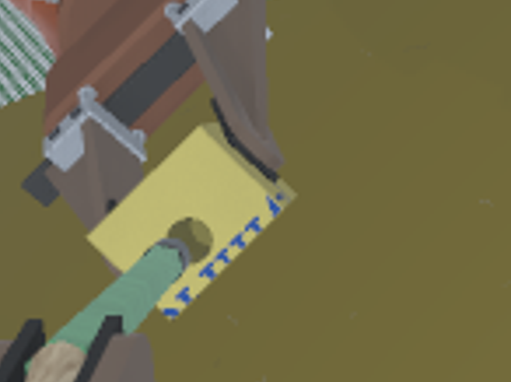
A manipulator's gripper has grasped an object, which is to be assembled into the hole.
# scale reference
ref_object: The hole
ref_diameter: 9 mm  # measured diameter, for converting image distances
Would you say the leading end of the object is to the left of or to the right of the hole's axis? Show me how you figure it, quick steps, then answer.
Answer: Leading end at (169, 257), hole at (189, 241)
Gap along the axis ≈ 28.9 mm
Pushed straight in, it lands at (196, 238)
Its miss has a component of 7.2 px right
Scale that way ≈ 5.29 px/mm
Offset = 7.2 / 5.29 = 1.4 mm
Answer: right

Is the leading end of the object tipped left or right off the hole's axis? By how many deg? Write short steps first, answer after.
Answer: Leading end at (169, 257)
50 mm back along its center line: (124, 304)
If it were straight, that would be at (102, 306)
The difference has a component of 21.3 px right
At about 7.72 px/mm, that's 21.3 / 7.72 = 2.8 mm
Its tail end leans asin(2.8 / 50) = 3° that way, so its leading end points left
Answer: left, 3°

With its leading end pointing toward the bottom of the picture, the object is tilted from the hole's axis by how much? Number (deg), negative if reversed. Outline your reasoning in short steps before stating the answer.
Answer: Leading end at (169, 257)
50 mm back along its center line: (124, 304)
If it were straight, that would be at (102, 306)
The difference has a component of 1.0 px toward the top of the picture
At about 7.61 px/mm, that's 1.0 / 7.61 = 0.1 mm
Its tail end leans asin(0.1 / 50) = 0° that way
Answer: 0

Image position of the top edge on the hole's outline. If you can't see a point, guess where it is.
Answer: (189, 217)

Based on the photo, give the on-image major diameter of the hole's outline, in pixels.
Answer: 48 px

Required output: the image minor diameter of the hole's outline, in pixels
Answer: 46 px

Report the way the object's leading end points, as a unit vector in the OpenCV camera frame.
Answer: [-0.14, 0.04, 0.99]
